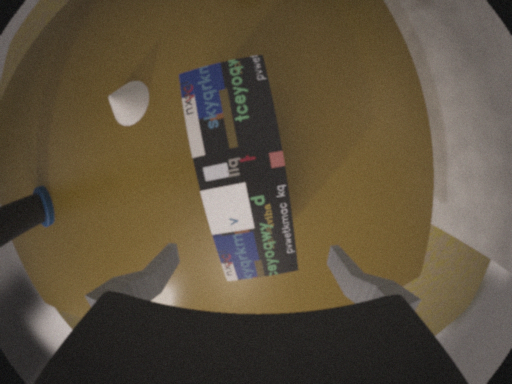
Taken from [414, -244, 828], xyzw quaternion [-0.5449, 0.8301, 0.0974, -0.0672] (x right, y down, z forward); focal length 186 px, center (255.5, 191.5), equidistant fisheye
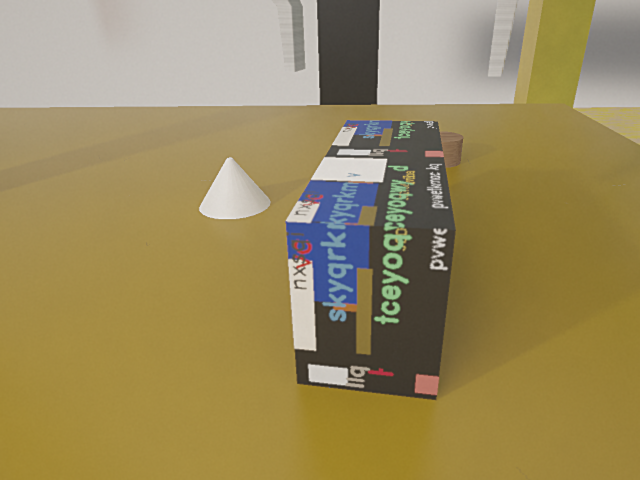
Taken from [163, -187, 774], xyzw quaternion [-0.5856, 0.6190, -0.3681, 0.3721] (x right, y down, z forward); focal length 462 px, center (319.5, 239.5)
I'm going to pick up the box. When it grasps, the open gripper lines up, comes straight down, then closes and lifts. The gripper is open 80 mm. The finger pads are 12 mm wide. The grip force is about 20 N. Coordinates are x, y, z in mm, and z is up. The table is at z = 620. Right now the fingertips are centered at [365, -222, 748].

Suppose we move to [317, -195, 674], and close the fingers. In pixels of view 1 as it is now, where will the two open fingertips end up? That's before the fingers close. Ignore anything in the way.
[209, 260] and [288, 261]

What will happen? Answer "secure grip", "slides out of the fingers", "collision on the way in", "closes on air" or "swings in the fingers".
slides out of the fingers
